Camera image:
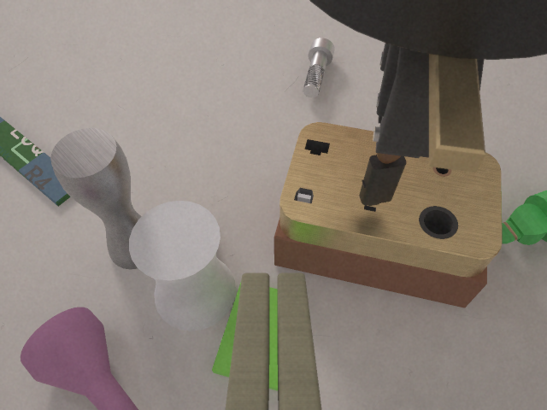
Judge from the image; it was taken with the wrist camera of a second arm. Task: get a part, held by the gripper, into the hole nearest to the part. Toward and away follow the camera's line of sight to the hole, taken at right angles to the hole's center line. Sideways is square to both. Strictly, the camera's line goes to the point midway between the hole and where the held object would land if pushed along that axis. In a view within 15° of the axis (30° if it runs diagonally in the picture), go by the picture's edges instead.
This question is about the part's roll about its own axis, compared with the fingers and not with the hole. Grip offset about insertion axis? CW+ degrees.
-21.1°
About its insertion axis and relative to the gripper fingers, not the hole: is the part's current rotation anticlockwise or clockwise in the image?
anticlockwise
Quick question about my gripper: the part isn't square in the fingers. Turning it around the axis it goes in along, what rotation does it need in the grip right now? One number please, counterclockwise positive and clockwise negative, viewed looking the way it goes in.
-21.1°
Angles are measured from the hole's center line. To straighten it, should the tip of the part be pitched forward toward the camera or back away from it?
The tip should be pitched forward toward the camera.
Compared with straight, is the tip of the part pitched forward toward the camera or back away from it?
The tip is pitched back away from the camera.
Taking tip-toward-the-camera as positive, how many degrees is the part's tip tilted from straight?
-1.9 degrees
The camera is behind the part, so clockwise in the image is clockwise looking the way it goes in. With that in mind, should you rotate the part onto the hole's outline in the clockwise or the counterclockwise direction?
Rotate it in the clockwise direction.
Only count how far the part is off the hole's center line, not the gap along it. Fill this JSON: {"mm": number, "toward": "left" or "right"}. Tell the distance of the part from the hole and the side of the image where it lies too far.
{"mm": 0.8, "toward": "right"}
